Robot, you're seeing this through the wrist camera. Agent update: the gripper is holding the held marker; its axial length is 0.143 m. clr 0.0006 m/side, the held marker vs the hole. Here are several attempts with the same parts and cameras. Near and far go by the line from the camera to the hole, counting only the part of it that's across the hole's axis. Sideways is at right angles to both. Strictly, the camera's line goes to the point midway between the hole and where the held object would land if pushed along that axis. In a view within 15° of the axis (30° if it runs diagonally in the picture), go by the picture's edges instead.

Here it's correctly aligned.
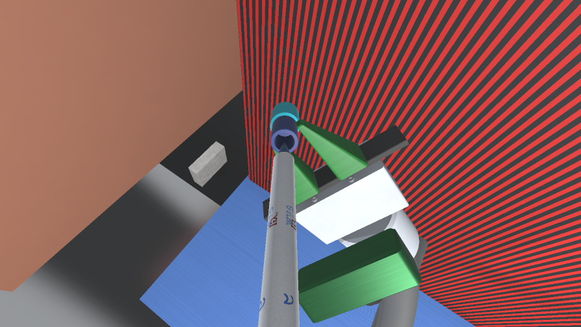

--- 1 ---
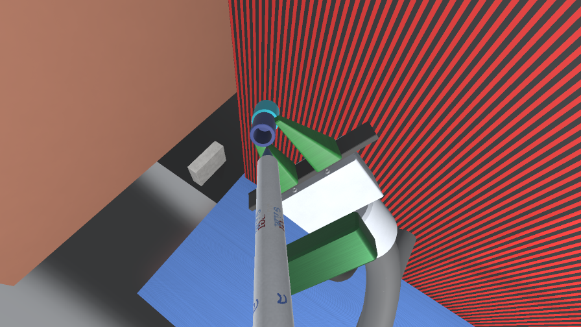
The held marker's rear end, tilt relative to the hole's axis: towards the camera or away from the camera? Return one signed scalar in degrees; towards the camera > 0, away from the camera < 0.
2.2
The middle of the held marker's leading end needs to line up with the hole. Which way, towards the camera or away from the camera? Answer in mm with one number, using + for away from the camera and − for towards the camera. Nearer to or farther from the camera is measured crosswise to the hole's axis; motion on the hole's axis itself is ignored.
3.3
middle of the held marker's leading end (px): [267, 147]
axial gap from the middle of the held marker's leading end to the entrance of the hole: 21.0 mm

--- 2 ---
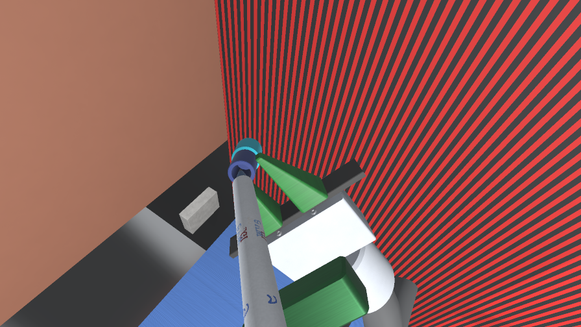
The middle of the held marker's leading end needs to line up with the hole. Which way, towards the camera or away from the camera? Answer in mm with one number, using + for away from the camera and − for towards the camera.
2.9
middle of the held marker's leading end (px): [240, 169]
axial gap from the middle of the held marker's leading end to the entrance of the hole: 1.3 mm

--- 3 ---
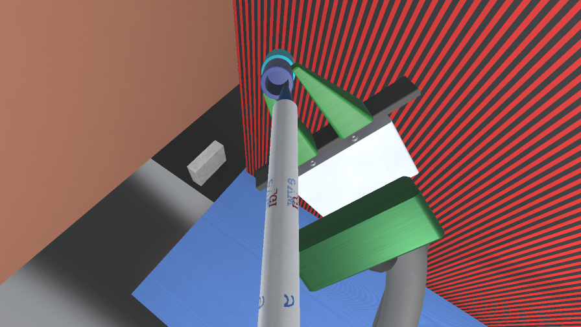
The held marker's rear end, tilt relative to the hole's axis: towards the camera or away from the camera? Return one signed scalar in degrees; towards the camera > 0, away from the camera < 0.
-20.7
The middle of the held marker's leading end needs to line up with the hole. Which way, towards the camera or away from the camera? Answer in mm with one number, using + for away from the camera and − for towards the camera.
2.0
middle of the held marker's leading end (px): [285, 82]
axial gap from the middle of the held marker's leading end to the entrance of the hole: 3.6 mm

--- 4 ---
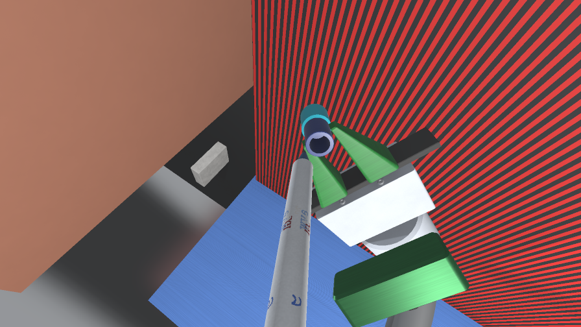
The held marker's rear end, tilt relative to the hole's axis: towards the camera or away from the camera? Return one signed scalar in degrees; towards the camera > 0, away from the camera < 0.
3.5
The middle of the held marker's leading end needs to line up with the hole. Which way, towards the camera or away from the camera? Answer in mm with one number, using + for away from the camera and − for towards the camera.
-2.8
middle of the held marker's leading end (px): [304, 151]
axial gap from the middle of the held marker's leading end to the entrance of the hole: 0.2 mm

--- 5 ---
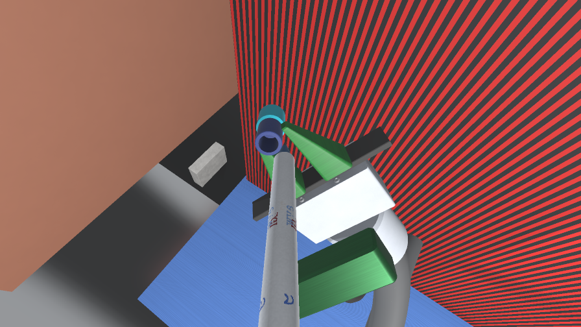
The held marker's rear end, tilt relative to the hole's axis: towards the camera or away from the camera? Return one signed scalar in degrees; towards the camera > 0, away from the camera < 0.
0.0
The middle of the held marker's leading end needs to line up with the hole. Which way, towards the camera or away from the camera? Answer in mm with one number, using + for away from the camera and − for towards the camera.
4.2
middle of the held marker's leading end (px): [284, 143]
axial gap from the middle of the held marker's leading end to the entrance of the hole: 5.3 mm

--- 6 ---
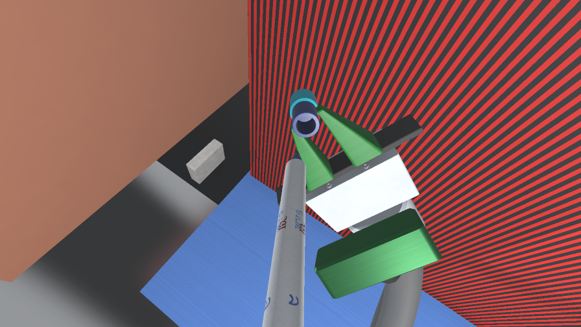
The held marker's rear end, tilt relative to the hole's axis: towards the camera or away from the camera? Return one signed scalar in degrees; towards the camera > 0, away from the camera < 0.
3.1
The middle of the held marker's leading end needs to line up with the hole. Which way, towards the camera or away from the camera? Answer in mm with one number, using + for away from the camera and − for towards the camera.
-11.7
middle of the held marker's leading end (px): [297, 151]
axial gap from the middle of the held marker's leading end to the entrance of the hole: 12.7 mm

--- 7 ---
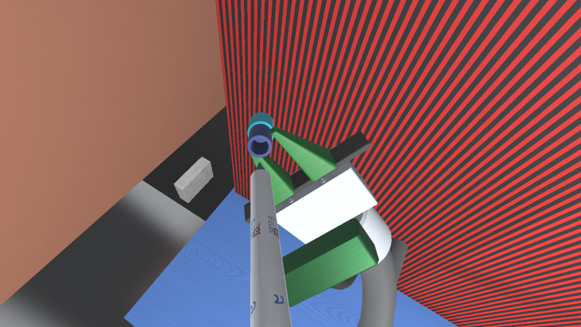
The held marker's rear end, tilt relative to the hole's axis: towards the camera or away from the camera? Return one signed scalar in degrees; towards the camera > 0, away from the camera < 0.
4.4
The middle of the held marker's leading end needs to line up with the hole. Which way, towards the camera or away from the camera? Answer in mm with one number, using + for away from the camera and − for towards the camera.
-1.8
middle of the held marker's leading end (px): [259, 163]
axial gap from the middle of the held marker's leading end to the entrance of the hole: 20.6 mm
